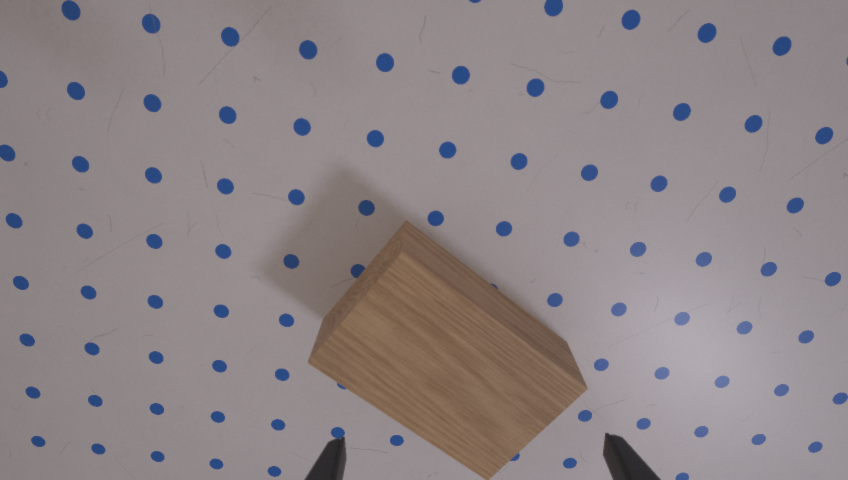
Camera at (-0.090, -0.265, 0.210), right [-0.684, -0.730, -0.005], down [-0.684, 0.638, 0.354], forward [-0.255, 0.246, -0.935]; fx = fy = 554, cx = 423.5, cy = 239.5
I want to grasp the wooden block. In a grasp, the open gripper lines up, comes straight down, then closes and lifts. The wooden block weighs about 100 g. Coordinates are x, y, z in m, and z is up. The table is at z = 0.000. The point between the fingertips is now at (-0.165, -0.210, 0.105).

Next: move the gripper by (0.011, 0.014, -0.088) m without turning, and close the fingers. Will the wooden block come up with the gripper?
No

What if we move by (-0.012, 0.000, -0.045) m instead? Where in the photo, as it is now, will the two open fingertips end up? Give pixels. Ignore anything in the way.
(392, 370) and (584, 367)

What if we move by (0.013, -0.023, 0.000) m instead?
(376, 355) and (653, 350)
